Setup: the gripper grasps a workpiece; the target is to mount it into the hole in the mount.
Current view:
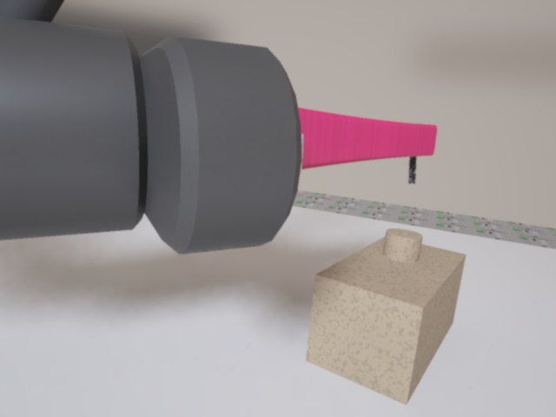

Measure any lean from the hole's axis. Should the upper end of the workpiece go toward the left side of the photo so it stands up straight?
No
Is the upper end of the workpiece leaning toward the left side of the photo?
Yes
